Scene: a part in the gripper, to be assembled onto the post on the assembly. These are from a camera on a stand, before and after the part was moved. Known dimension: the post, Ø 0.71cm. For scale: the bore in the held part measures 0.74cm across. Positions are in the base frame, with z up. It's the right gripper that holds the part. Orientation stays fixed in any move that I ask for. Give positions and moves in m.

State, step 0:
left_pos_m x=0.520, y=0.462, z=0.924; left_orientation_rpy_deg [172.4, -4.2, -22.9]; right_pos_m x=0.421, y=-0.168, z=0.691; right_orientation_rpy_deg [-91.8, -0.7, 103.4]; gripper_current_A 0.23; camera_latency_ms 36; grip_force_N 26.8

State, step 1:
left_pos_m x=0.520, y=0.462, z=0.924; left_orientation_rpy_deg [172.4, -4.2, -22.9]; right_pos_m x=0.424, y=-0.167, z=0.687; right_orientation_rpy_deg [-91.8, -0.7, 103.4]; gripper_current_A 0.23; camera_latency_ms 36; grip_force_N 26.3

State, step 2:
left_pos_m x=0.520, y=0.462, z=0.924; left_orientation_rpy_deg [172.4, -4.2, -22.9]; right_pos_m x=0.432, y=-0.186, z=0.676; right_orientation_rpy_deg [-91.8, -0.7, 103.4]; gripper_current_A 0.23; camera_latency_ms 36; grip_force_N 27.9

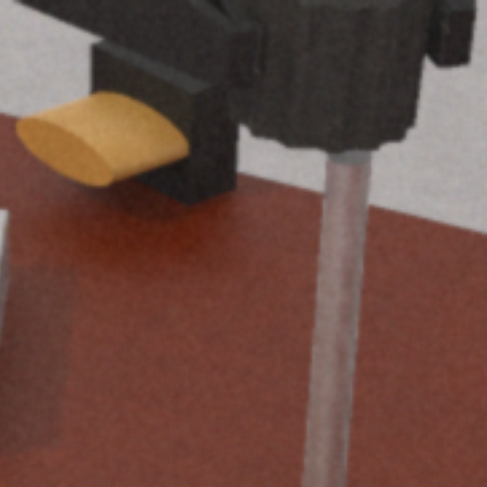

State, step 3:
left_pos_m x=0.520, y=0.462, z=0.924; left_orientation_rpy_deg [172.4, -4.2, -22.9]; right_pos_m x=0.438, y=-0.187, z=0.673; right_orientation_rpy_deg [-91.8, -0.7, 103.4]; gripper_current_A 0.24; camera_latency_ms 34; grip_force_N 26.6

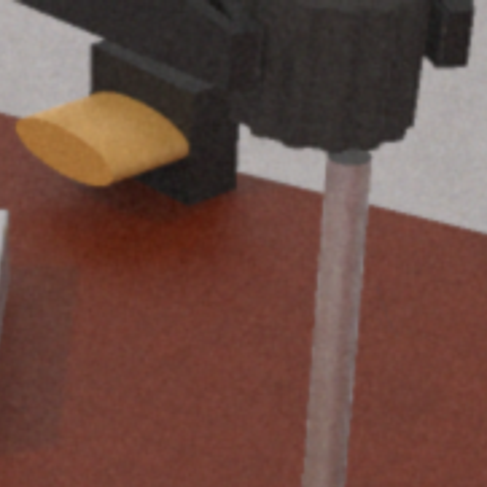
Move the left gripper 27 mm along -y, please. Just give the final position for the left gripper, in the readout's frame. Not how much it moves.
x=0.520, y=0.435, z=0.924
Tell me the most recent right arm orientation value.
[-91.8, -0.7, 103.4]
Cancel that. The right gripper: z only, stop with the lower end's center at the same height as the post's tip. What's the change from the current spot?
x=0.000, y=0.000, z=-0.007
